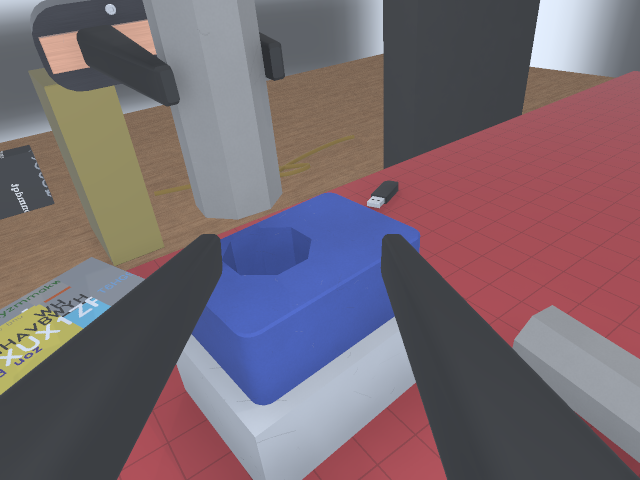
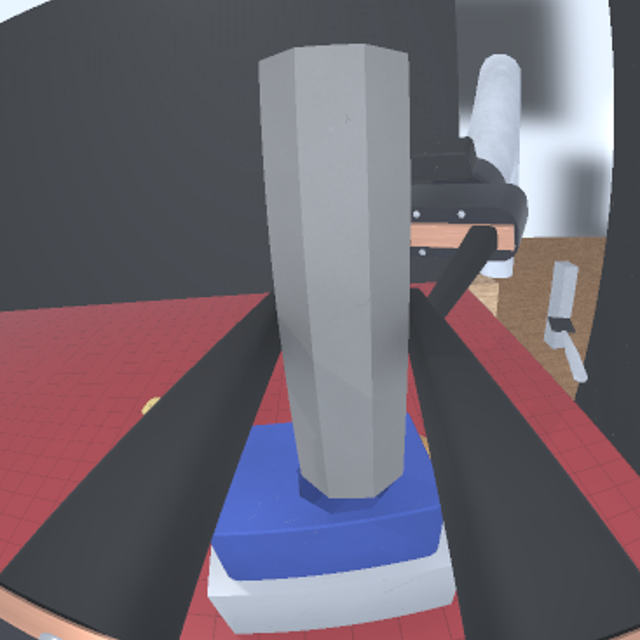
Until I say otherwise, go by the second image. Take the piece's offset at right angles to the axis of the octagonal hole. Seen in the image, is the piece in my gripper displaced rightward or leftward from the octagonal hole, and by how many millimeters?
Rightward, 3.6 mm
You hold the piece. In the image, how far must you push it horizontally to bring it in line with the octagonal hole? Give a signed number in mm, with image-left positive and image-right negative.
+3.6 mm
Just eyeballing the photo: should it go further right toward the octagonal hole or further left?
It should go further left.
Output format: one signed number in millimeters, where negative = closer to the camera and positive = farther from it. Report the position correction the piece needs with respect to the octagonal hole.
12.7
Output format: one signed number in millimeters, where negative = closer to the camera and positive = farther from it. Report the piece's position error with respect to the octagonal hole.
-12.7
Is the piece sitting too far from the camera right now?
No
